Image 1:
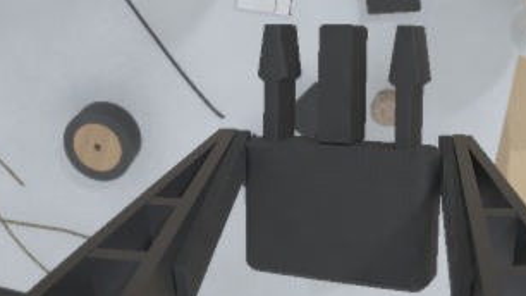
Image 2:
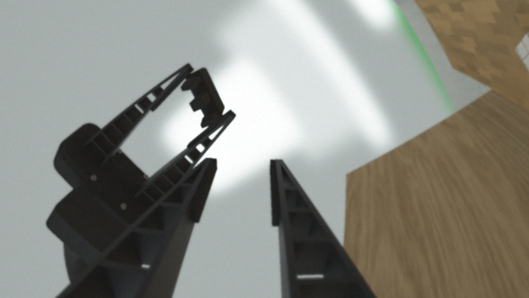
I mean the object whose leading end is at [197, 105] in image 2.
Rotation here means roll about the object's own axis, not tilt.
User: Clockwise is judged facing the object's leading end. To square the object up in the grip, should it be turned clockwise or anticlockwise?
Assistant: anticlockwise

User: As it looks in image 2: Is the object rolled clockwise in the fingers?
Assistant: yes

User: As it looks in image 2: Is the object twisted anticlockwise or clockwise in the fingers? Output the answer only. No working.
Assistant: clockwise

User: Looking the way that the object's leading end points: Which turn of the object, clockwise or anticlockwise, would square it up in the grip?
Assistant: clockwise
